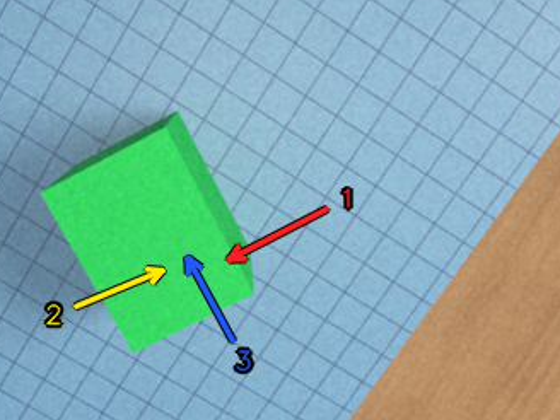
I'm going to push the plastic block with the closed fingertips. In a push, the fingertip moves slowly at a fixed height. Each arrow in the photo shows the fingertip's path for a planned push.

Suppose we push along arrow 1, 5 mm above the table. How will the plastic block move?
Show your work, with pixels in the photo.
The push goes from (326, 209) to (229, 259).
In the photo, it goes mostly left.
The center of mass is at (156, 224). Projected to the push's height, it's at (162, 210).
The push's line passes below the center of mass.
Pushing left, below the center of mass, turns it clockwise.
Answer: It slides, and turns clockwise by about 25° (seen from above).
